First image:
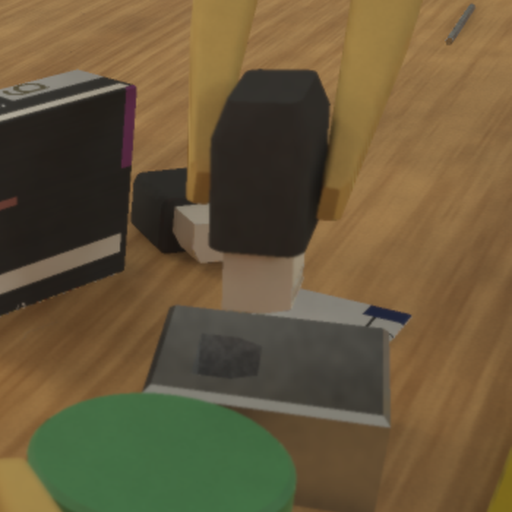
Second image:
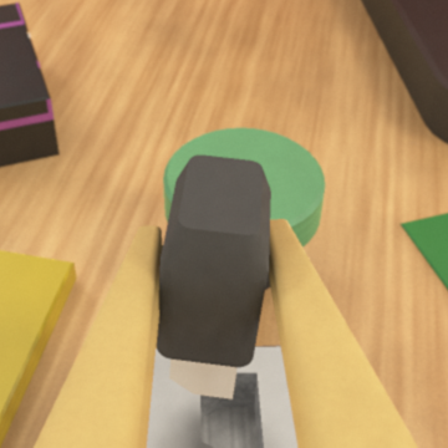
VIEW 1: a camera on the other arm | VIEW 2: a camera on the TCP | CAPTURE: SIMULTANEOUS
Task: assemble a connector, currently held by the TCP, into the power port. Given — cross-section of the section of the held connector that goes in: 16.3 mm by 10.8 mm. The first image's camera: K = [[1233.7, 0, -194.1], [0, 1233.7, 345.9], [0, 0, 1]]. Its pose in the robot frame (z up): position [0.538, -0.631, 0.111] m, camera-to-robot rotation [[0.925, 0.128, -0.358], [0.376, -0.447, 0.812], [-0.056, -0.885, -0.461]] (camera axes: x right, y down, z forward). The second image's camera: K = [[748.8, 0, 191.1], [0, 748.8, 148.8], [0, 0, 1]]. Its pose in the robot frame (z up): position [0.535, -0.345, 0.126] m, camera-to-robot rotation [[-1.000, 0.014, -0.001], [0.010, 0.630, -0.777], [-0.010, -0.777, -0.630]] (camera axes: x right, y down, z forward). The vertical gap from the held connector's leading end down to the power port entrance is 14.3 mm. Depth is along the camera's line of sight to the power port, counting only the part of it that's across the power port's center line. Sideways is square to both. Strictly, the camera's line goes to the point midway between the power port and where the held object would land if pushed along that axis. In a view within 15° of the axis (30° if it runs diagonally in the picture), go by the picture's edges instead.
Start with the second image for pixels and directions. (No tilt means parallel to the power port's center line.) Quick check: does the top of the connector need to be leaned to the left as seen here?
Yes.
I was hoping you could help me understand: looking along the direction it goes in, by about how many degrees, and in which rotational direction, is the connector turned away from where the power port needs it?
7° clockwise
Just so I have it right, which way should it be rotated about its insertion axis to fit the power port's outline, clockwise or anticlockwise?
Anticlockwise
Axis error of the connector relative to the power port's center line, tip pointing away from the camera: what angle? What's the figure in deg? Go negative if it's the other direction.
-3
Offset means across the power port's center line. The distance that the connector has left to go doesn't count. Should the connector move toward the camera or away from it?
toward
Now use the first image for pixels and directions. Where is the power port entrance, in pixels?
(228, 356)
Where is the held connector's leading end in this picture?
(264, 292)
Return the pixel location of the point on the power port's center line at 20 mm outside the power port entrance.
(239, 255)
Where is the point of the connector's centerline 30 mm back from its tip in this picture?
(271, 127)
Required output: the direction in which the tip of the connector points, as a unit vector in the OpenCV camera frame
[0.14, 0.87, 0.47]
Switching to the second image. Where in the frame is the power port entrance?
(230, 411)
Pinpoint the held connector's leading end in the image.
(204, 355)
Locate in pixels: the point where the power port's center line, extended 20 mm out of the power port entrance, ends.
(233, 344)
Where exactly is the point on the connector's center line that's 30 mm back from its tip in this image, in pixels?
(218, 228)
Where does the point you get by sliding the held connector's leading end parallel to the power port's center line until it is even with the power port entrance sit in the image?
(204, 402)
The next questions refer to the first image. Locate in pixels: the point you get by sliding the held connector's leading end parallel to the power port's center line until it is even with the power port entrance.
(255, 365)
